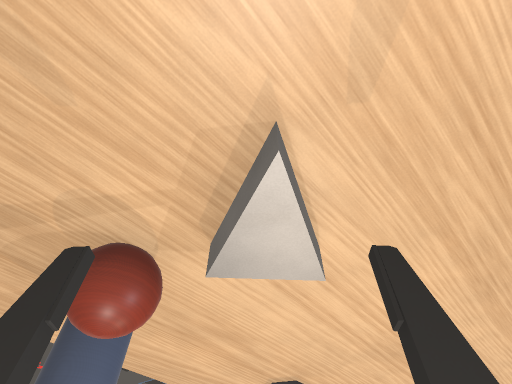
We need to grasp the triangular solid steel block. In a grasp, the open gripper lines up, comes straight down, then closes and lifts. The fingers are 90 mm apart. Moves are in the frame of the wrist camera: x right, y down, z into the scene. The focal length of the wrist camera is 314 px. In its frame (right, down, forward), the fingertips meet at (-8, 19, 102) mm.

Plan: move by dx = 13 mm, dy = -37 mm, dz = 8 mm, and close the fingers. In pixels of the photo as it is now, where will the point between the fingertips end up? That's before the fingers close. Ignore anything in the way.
(269, 141)

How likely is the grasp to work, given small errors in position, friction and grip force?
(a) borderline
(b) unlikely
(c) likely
a

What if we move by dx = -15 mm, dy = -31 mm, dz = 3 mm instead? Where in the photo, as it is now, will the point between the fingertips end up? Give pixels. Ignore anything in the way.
(185, 155)

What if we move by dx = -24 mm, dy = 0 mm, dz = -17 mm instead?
(135, 263)

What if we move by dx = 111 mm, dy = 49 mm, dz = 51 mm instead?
(467, 331)
